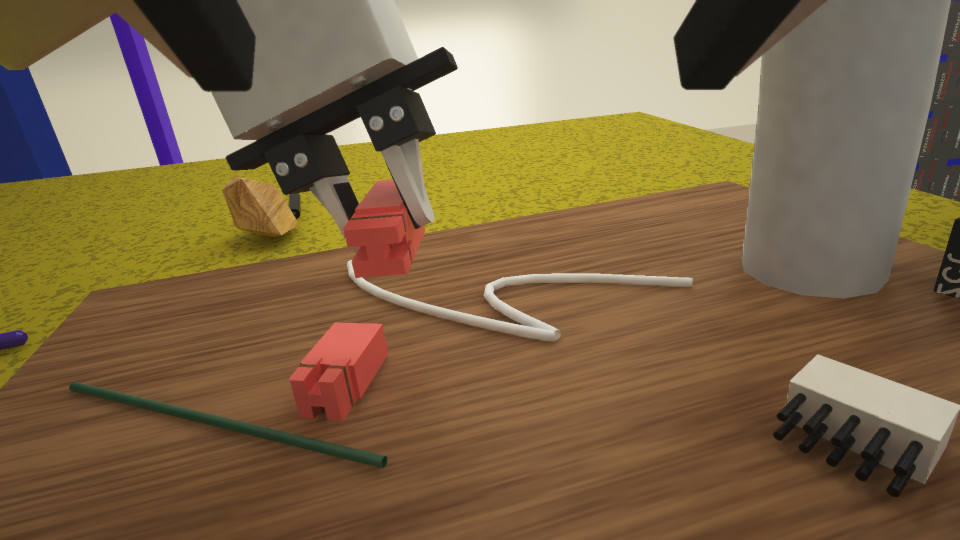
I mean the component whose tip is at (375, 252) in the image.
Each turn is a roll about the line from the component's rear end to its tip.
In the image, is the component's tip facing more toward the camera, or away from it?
toward
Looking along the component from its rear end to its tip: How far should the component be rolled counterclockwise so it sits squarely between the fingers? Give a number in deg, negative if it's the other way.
-18
